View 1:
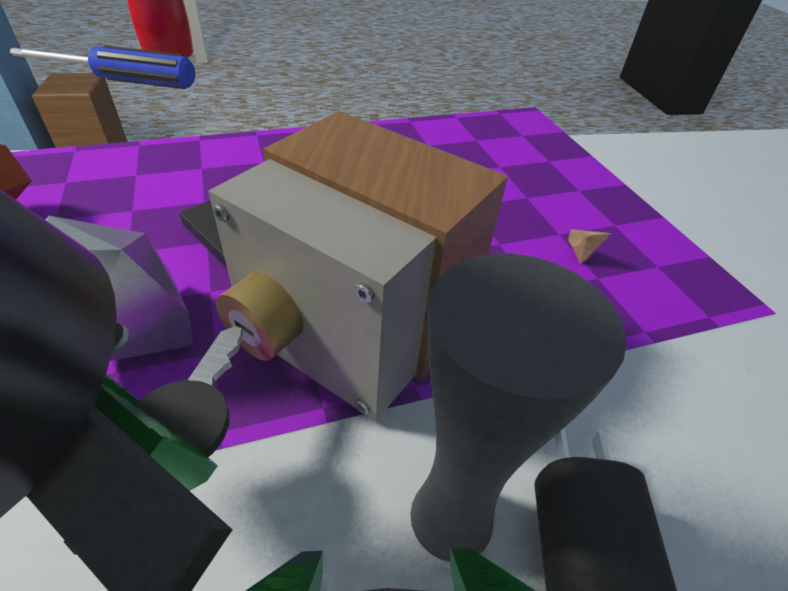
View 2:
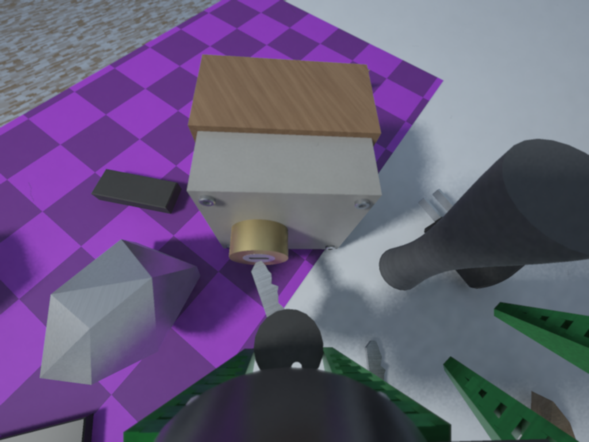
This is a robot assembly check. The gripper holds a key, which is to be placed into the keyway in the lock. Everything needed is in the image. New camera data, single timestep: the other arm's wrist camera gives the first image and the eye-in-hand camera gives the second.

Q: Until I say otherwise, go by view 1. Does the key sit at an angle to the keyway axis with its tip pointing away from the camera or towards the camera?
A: away
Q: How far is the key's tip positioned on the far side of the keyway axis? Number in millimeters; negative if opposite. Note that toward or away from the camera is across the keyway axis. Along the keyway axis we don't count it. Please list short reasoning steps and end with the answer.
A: View 1: tip at (238, 329), keyway at (244, 328)
View 2: tip at (258, 262), keyway at (259, 258)
Let g be the gap along the axis, d the offset away from view 1's camera, and s the offset downward in view 1
s ≈ -0.8 mm
In view 1 it looks 1.6 mm out along the axis: 0.93 g + 0.37 d = 1.6
In view 2 it looks 0.0 mm across the axis (right is positive): -0.57 d + 0.82 s = 0.0
Solving: g = 2.2 mm, d = -1.2 mm
So: -1.2
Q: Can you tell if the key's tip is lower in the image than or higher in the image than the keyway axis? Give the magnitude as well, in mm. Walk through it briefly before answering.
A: Tip at (238, 329), keyway at (244, 328)
Gap along the axis ≈ 2.2 mm
Pushed straight in, it lands at (243, 326)
Its miss has a component of 2.5 px up in the image
Scale that way ≈ 3.07 px/mm
Offset = 2.5 / 3.07 = 0.8 mm
So: 0.8 mm higher
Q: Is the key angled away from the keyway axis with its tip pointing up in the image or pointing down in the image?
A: up
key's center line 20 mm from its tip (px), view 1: (207, 378)
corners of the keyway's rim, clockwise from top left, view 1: (234, 319), (253, 332), (254, 338), (235, 325)
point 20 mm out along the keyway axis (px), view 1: (194, 367)
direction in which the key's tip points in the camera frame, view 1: [0.24, -0.67, 0.70]
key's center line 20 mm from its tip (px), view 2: (274, 305)
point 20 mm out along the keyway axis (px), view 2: (257, 304)
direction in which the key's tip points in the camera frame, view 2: [-0.38, -0.86, 0.35]
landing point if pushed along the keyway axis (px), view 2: (259, 257)
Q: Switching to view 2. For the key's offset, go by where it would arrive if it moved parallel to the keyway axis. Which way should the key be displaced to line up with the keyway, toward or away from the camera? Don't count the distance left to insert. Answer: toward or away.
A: away
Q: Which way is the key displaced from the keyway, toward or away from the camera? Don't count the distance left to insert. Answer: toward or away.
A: toward
